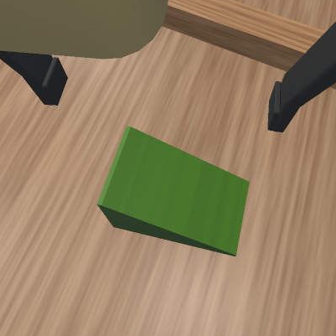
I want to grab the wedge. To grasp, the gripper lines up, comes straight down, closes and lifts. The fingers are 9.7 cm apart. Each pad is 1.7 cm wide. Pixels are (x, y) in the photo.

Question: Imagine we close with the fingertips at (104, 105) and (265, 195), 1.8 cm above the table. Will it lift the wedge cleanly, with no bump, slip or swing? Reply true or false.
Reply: false
